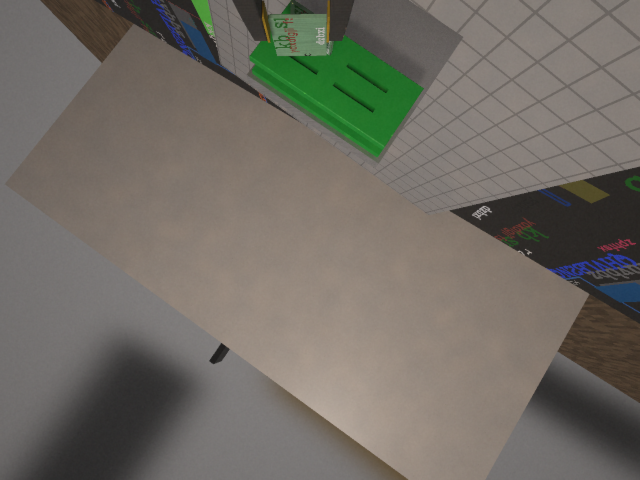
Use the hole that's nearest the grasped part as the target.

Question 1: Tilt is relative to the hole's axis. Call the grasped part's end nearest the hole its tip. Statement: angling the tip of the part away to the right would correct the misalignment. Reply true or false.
false
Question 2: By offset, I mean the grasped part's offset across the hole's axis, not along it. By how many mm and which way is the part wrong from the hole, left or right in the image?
2 mm right
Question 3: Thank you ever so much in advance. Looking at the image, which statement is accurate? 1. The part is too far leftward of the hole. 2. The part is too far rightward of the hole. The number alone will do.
2
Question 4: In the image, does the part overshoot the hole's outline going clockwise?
No.
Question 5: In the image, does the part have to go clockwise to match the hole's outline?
Yes.
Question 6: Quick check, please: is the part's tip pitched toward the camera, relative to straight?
No
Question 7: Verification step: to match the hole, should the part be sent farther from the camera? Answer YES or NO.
YES
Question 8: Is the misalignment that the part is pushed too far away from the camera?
No
